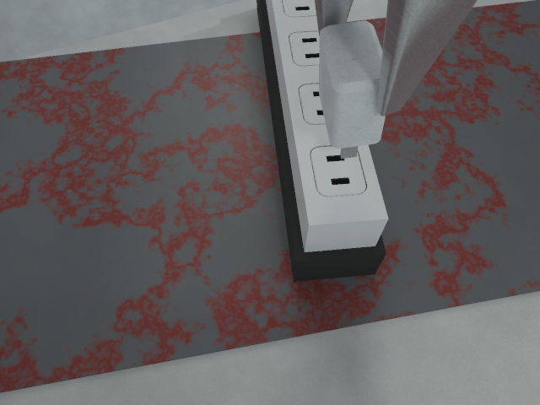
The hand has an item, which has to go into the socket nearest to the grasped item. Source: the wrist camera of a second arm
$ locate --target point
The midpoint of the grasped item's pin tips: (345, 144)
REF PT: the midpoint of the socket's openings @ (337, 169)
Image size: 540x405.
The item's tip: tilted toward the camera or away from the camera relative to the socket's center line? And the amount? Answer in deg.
Away, 2°

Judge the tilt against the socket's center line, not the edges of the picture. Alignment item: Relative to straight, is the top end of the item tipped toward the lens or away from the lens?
The top end is tipped 2° toward the lens.

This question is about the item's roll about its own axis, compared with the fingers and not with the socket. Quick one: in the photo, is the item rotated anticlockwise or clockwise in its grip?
It's rotated clockwise in its grip.

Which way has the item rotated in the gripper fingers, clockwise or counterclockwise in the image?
Clockwise

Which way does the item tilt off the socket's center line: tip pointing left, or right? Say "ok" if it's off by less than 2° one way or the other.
Right

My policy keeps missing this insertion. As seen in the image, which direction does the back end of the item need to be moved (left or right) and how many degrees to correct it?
Right, 5 degrees

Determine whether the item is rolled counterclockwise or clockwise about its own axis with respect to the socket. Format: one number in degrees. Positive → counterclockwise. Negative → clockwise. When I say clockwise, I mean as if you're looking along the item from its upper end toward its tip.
0

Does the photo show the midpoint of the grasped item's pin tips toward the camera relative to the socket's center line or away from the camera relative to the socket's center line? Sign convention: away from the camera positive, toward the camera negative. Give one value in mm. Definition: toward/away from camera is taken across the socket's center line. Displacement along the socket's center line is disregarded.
-1.2

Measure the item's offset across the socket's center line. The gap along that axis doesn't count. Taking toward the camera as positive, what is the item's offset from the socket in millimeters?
1.2 mm

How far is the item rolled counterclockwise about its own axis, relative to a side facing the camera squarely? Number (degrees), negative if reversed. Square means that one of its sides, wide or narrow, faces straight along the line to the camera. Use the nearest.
15

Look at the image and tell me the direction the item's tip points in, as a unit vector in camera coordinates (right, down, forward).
[0.08, 0.52, 0.85]

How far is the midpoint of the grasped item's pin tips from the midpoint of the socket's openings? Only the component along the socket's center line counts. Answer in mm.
19.3 mm

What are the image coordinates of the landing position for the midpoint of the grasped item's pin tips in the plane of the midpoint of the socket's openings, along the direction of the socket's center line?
(338, 171)

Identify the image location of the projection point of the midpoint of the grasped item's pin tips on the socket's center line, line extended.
(344, 142)

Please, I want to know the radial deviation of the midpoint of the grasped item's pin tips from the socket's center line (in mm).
1.3 mm
